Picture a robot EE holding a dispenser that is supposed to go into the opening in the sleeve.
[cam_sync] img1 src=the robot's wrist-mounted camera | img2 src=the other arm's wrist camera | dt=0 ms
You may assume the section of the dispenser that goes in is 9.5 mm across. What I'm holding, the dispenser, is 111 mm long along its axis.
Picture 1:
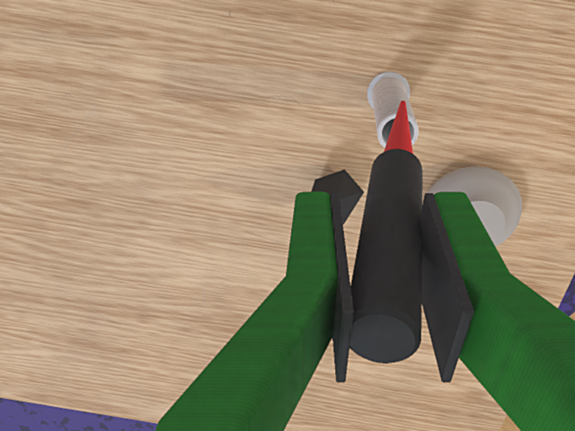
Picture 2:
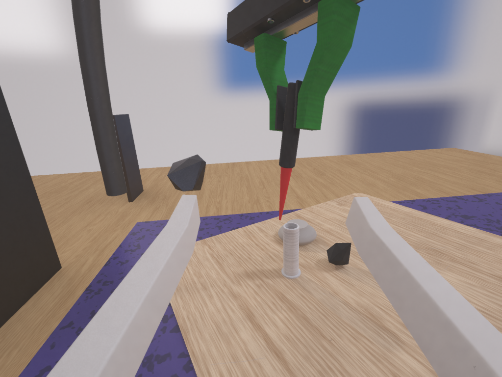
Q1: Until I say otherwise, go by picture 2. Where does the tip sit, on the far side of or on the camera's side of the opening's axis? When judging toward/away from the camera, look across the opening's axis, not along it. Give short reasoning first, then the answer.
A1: Picture 2: tip at (279, 219), opening at (291, 225)
Picture 1: tip at (402, 103), opening at (397, 133)
Let g be the gap along the axis, d the offset away from picture 2's camera, and s the offset to the right in picture 2
s ≈ -10.0 mm
In picture 2 it looks 5.0 mm out along the axis: 0.89 g + 0.46 d + 0.01 s = 5.0
In picture 1 it looks -9.2 mm out along the axis: 0.36 g + 0.83 d + 0.43 s = -9.2
Solving: g = 11.3 mm, d = -10.8 mm
So: camera's side

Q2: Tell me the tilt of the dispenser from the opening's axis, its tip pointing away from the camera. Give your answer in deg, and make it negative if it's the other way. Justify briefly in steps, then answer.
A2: If it were straight, the dispenser would be seen about 64° from end-on
It's seen about 62° from end-on
Its tail end leans 64 - 62 = 2° towards the camera, so its tip points away from the camera
So: 2

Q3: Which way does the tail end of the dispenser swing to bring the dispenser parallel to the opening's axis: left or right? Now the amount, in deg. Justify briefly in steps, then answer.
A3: Tip at (279, 219)
50 mm back along its center line: (286, 165)
If it were straight, that would be at (279, 164)
The difference has a component of 7.6 px right
At about 1.24 px/mm, that's 7.6 / 1.24 = 6.1 mm
Its tail end leans asin(6.1 / 50) = 7° that way, so its tip points left
So: left, 7°
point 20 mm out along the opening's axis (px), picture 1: (402, 154)
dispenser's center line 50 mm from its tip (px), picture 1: (396, 171)
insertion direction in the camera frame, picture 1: [0.09, -0.49, 0.87]
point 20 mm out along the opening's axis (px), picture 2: (291, 205)
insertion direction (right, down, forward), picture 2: [0.05, 0.95, 0.32]
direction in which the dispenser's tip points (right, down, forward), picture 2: [-0.07, 0.93, 0.37]
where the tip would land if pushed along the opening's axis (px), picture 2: (280, 231)
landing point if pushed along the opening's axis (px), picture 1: (400, 93)
